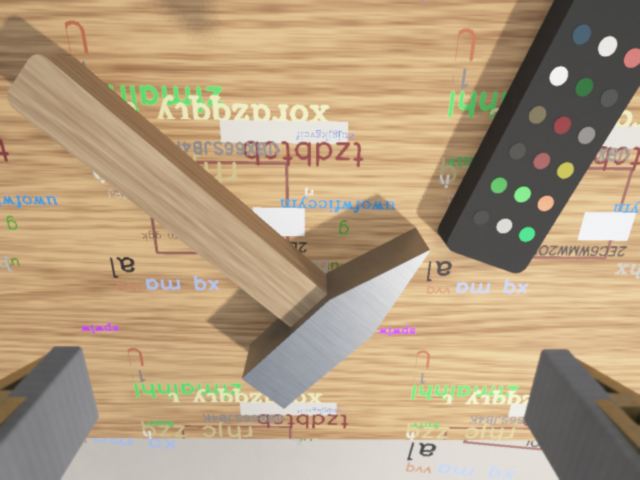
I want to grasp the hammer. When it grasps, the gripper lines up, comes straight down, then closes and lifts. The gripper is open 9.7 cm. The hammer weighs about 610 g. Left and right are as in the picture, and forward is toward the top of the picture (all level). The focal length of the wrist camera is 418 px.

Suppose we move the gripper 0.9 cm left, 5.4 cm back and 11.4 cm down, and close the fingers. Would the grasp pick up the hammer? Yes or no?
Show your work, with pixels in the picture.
Open fingertips: (204, 312) and (390, 313)
Their height above the table: 0.9 cm
Way in: clear.
The fingers overlap it by 2.0 cm from their tips.
Width at the pads: 5.4 cm
Once gripped, the pads press on it about 30° from head-on.
Weight: about 610 g
Center of mass: (313, 315), 0.3 cm horizontally from the middle of where it's gripped
The pads can hold that.
Answer: Yes
